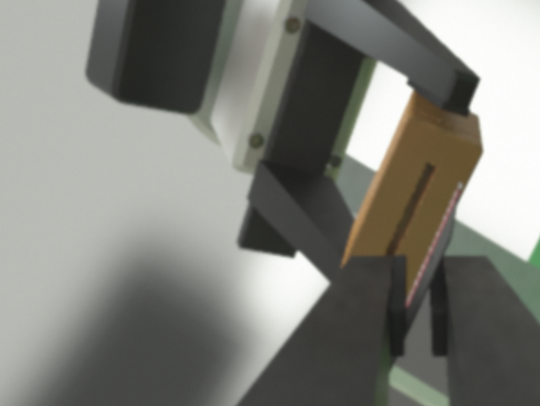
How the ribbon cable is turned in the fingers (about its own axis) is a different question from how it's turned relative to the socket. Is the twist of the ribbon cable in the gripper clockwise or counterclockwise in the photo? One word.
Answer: clockwise
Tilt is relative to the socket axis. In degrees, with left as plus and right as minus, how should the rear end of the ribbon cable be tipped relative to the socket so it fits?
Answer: -4°
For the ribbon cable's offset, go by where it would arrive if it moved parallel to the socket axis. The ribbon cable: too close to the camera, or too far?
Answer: Too close
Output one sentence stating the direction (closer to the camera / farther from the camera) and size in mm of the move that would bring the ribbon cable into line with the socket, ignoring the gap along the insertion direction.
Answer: Move it 7.3 mm farther from the camera.
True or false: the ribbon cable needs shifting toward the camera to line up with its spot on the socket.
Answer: False
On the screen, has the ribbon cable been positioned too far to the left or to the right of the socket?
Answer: It has been positioned too far to the right.
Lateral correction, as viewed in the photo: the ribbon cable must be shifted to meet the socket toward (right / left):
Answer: Left
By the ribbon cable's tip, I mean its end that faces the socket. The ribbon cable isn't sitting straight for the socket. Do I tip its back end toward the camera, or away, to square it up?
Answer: Away
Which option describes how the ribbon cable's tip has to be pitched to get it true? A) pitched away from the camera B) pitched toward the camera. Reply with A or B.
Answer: B
